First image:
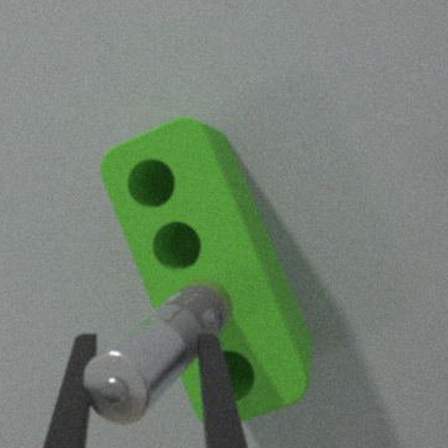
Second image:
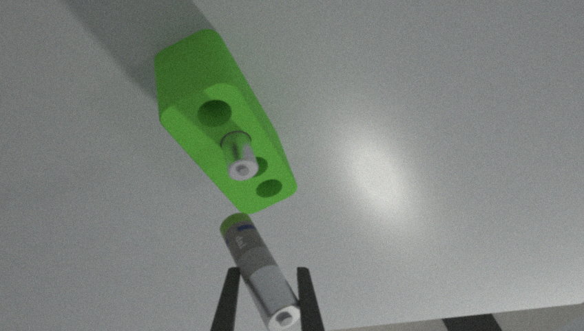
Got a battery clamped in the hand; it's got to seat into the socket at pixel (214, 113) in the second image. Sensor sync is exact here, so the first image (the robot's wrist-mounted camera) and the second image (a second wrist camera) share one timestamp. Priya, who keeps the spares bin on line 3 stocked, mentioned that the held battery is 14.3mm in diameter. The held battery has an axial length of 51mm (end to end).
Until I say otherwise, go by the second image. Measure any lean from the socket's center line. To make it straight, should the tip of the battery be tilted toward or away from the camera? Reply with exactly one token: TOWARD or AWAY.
TOWARD

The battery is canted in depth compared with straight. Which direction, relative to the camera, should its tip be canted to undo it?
Toward the camera

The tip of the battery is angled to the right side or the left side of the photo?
It is angled to the left side.

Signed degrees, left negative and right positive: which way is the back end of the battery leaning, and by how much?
+11°

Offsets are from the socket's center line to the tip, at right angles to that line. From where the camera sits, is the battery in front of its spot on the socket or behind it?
behind
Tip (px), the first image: (206,304)
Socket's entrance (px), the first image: (229,376)
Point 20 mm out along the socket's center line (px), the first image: (219,395)
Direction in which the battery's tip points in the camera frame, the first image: [0.37, -0.12, 0.92]
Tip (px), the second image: (235,224)
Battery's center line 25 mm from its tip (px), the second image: (257,266)
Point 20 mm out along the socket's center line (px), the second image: (221,143)
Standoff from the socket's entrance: 42 mm
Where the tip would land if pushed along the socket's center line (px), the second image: (220,158)
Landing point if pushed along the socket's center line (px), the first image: (229,281)

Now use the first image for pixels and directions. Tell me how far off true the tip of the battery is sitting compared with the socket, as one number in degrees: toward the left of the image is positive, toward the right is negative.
-10°

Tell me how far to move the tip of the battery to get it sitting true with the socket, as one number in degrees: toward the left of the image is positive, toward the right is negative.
10°

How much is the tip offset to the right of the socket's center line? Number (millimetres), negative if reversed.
0
